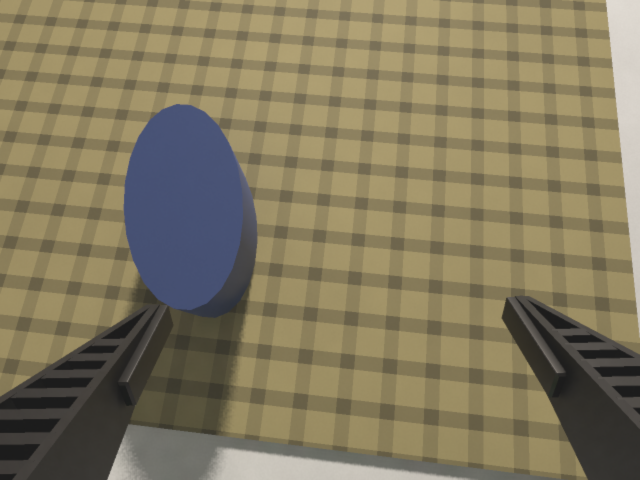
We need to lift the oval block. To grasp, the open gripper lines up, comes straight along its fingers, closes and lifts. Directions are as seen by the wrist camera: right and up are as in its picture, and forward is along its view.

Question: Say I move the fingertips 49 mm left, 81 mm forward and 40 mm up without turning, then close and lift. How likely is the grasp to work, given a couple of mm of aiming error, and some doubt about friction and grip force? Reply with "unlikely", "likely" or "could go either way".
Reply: likely
